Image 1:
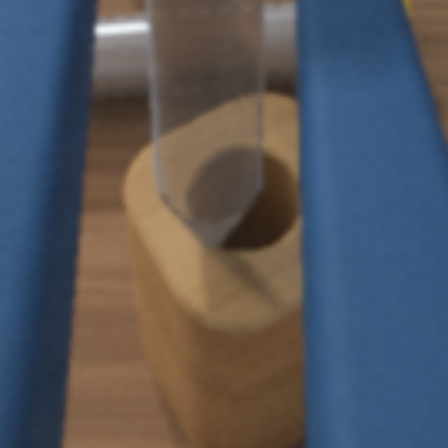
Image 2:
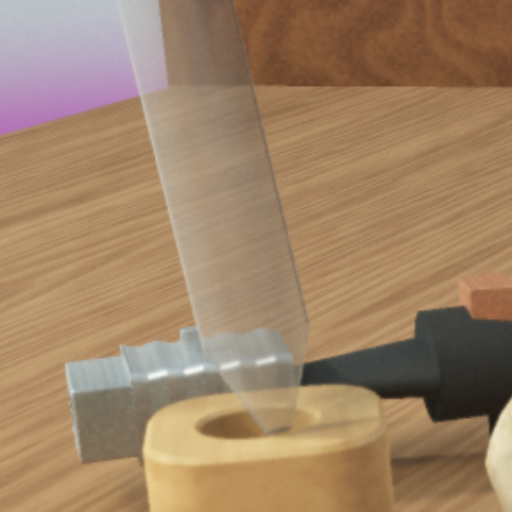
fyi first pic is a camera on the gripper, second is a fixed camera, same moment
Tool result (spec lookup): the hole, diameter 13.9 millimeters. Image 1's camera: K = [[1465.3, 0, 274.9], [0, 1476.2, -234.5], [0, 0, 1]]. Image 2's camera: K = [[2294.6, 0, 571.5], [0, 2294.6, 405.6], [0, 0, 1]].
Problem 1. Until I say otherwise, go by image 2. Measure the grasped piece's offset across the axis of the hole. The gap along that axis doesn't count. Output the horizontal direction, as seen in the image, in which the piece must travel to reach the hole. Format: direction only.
left
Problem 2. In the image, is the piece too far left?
No
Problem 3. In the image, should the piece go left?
Yes
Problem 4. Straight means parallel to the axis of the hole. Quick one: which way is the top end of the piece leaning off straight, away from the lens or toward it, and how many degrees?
Away from the lens, 5°
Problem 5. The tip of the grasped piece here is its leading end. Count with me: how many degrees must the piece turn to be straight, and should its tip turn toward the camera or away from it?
5 degrees, away from the camera.
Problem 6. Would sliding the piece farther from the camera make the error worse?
No
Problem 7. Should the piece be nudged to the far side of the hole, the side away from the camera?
Yes
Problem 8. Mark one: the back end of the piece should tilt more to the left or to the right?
right
